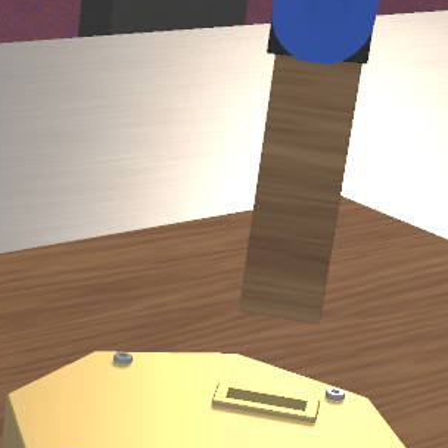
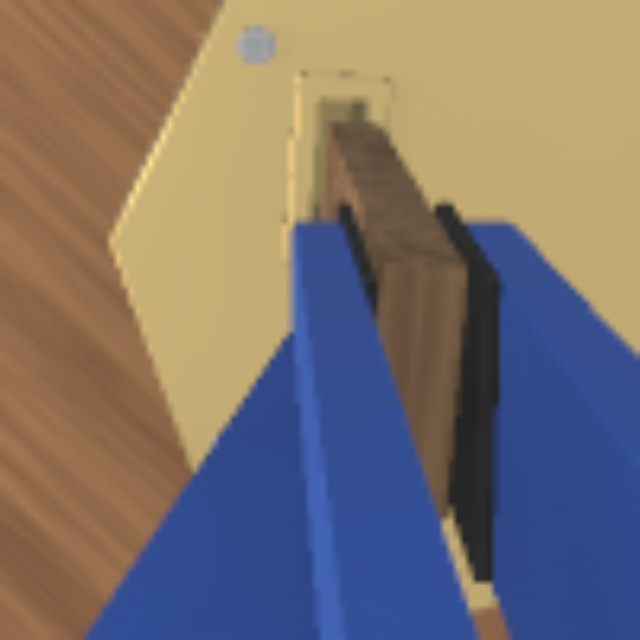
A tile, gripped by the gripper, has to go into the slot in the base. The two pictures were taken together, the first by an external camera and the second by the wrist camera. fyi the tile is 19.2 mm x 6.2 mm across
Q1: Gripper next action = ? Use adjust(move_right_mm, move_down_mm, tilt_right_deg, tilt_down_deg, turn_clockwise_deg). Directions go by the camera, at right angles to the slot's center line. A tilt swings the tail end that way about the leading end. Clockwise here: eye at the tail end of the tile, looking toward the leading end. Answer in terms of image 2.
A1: adjust(0.1, 0.0, 0, 0, 0)

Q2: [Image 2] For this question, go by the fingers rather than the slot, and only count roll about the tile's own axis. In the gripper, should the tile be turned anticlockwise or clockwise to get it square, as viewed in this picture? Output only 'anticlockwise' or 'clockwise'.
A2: anticlockwise

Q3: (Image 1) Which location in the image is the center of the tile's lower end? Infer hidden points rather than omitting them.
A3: (279, 313)

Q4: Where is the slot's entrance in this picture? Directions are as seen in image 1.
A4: (266, 399)

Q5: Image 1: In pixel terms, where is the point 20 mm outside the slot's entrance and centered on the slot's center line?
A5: (278, 324)

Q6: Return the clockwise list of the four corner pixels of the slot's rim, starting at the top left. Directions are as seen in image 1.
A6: (228, 387), (307, 400), (305, 411), (225, 397)

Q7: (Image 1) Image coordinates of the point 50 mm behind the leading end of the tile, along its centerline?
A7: (310, 113)

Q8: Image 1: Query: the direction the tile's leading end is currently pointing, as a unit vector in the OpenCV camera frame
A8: [-0.05, 0.91, 0.41]

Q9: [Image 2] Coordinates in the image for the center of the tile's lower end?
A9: (347, 202)

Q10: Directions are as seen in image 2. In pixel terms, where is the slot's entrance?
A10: (338, 173)

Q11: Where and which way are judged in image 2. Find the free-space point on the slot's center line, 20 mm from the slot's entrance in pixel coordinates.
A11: (346, 198)

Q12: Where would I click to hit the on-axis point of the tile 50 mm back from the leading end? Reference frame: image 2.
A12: (378, 289)

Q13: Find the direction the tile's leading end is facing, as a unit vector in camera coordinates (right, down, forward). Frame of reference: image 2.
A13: [0.00, -0.21, 0.98]

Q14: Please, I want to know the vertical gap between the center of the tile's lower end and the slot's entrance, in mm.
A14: 22.9 mm

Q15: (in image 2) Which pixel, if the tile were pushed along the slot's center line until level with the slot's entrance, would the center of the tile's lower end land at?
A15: (337, 173)

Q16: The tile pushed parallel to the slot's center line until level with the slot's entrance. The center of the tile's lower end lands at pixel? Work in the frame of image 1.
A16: (266, 398)
